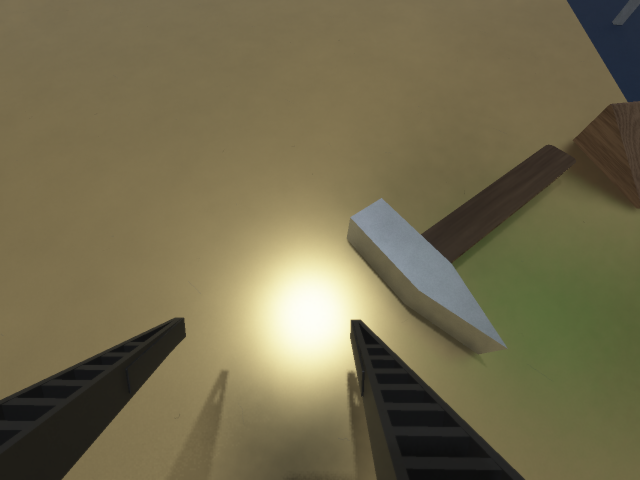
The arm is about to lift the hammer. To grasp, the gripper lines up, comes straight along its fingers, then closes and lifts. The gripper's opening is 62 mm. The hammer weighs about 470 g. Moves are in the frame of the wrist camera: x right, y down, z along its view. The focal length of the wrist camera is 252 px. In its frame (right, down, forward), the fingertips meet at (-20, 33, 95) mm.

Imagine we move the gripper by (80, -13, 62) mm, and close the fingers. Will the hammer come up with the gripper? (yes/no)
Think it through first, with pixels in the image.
Open fingertips: (366, 271) and (466, 271)
Their height above the table: 9 mm
Way in: clear.
The fingers overlap it by 25 mm from their tips.
Width at the pads: 41 mm
Once gripped, the pads press on it about 10° from head-on.
Weight: about 470 g
Center of mass: (415, 257)
The pads can hold that.
Answer: yes
